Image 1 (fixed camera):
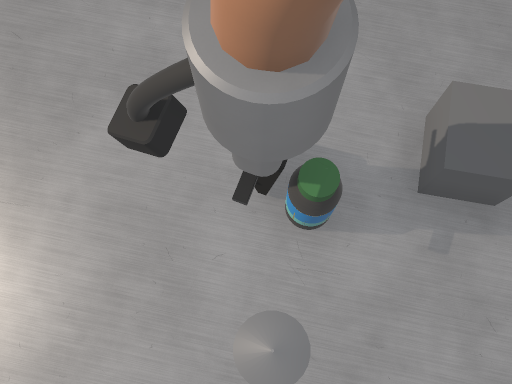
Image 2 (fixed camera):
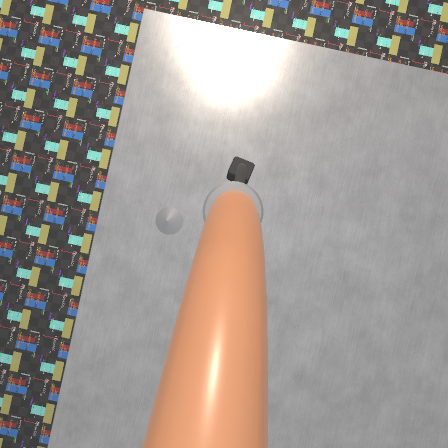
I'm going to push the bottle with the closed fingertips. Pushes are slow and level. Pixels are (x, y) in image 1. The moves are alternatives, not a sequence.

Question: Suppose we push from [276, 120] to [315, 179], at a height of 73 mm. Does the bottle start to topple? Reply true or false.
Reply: true

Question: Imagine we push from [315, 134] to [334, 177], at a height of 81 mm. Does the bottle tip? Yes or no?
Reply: Yes
